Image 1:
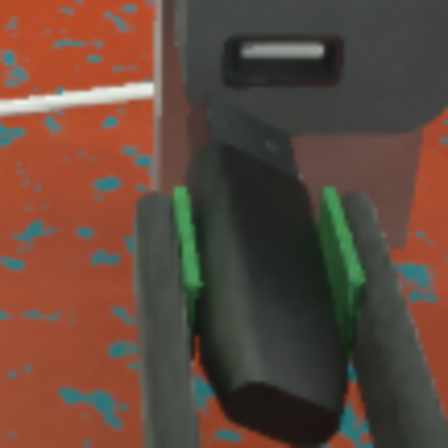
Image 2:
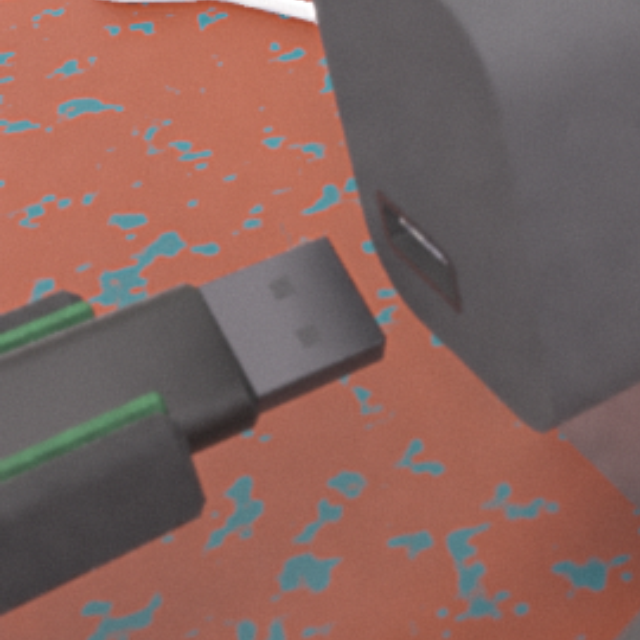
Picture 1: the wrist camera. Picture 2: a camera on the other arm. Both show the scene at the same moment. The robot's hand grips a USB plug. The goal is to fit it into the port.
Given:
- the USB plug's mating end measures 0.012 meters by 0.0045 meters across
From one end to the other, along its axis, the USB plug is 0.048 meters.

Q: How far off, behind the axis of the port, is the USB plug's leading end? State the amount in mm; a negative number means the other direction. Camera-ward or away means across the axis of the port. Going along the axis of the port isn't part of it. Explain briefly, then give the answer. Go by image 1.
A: Image 1: tip at (238, 127), port at (283, 61)
Image 2: tip at (356, 296), port at (418, 251)
Let g be the gap along the axis, d the offset away from image 1's camera, and s the offset to the right in image 1
s ≈ -7.2 mm
In image 1 it looks 5.7 mm out along the axis: 0.49 g + 0.87 d + 0.05 s = 5.7
In image 2 it looks 6.6 mm out along the axis: 0.96 g + 0.1 d - 0.27 s = 6.6
Solving: g = 4.4 mm, d = 4.5 mm
Final answer: 4.5

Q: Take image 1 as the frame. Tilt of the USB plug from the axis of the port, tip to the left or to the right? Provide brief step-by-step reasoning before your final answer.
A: Tip at (238, 127)
30 mm back along its center line: (263, 287)
If it were straight, that would be at (274, 287)
The difference has a component of 10.3 px to the left
At about 10.35 px/mm, that's 10.3 / 10.35 = 1.0 mm
Its tail end leans asin(1.0 / 30) = 2° that way, so its tip points to the right
Final answer: Right

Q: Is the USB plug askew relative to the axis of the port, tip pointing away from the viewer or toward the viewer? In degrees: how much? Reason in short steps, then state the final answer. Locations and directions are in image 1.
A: Tip at (238, 127)
30 mm back along its center line: (263, 287)
If it were straight, that would be at (274, 287)
The difference has a component of 3.1 px toward the viewer
At about 7.98 px/mm, that's 3.1 / 7.98 = 0.4 mm
Its tail end leans asin(0.4 / 30) = 1° that way, so its tip points away from the viewer
Final answer: Away, 1°

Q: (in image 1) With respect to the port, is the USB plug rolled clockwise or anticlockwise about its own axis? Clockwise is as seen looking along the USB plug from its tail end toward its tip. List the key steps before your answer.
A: Across its tip, its midline runs from (194, 104) to (280, 148)
Matched to the port, that would run from (187, 126) to (289, 127)
So it's rolled about 30° clockwise
Final answer: Clockwise

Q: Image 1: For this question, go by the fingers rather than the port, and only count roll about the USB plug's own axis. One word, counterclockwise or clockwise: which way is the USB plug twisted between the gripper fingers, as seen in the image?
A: clockwise
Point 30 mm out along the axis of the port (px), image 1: (330, 206)
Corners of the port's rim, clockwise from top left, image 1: (232, 43), (336, 42), (332, 79), (230, 80)
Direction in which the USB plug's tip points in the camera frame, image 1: [0.04, -0.55, 0.83]
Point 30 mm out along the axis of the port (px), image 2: (71, 405)
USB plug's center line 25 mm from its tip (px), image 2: (70, 417)
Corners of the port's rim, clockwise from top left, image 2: (381, 198), (448, 261), (457, 304), (391, 241)
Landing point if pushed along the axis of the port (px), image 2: (401, 276)
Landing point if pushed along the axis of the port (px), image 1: (234, 107)

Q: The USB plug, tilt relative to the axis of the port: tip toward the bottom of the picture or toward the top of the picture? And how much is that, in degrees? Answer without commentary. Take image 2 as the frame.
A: Down, 1°
